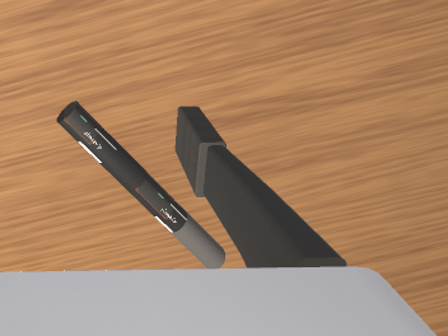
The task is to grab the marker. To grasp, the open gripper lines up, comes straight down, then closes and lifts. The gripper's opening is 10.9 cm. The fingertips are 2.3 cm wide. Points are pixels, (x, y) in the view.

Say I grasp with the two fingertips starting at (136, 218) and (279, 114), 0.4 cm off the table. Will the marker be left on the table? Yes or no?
No
